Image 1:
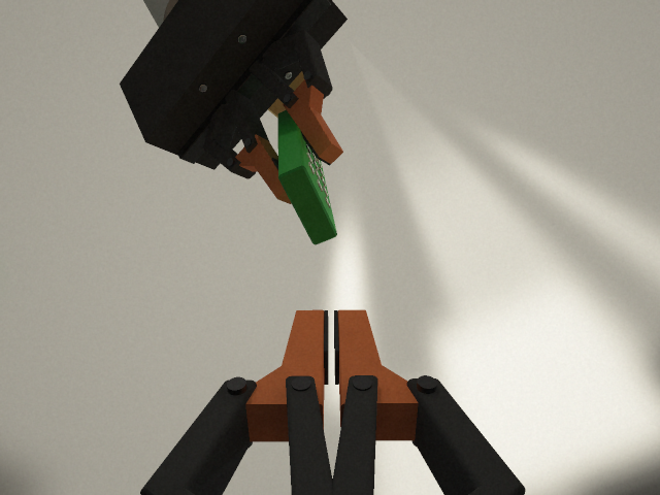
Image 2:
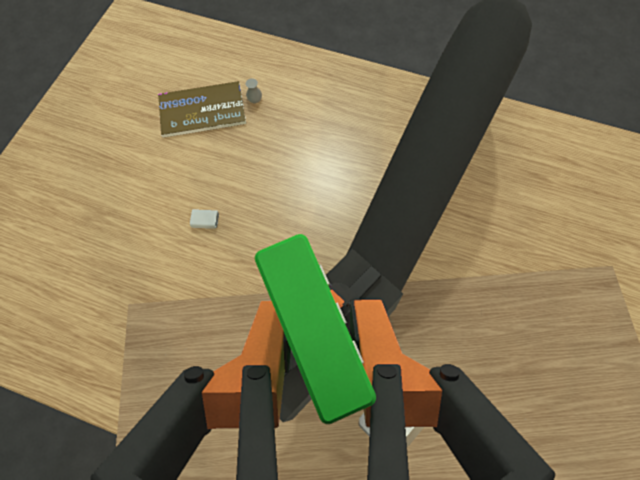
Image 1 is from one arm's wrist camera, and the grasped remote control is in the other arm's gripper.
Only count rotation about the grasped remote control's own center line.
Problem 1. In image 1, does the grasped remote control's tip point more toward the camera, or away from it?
toward

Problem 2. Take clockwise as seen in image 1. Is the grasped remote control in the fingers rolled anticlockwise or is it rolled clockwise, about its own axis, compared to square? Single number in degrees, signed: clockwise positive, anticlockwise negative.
+22.9
